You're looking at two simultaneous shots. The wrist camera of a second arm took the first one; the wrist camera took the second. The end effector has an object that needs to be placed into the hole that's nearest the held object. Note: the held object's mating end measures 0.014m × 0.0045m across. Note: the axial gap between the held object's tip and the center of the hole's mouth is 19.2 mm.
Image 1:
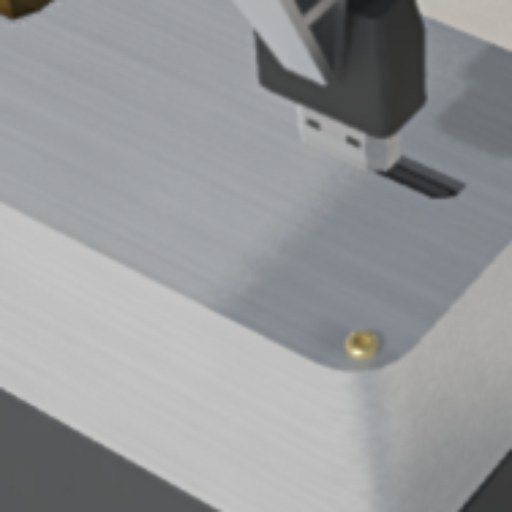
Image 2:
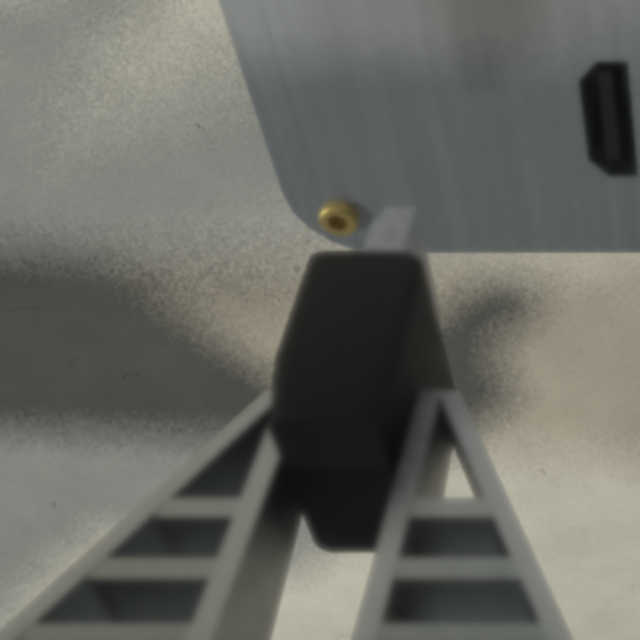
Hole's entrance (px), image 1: (413, 175)
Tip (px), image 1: (345, 148)
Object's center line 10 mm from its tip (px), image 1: (341, 87)
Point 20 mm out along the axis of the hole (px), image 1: (411, 63)
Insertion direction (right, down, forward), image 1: [0.03, 0.70, 0.71]
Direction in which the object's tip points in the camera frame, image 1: [0.03, 0.70, 0.71]
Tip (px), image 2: (406, 261)
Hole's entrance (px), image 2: (608, 121)
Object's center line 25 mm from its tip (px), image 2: (349, 471)
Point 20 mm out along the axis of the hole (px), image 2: (590, 253)
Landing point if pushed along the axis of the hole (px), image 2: (440, 135)
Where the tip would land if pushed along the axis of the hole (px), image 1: (350, 255)
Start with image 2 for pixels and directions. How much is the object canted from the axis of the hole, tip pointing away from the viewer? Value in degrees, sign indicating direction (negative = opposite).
0
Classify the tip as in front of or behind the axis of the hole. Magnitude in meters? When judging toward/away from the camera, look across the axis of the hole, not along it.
Behind, 0.007 m
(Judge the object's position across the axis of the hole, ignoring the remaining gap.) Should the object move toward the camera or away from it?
toward
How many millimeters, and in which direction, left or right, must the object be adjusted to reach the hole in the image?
16 mm, right
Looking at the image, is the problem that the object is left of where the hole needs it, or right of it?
It's left of it.
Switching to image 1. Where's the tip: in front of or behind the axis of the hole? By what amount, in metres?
In front, 0.015 m
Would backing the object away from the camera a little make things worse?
No
